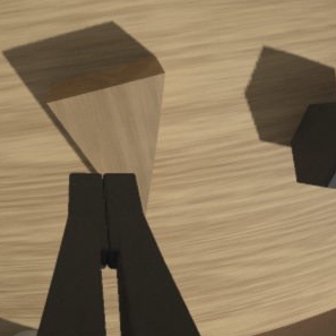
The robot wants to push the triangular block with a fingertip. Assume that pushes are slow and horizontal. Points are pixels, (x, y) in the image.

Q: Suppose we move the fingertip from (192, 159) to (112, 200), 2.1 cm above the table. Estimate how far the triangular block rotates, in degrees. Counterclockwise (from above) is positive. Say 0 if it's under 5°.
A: -31
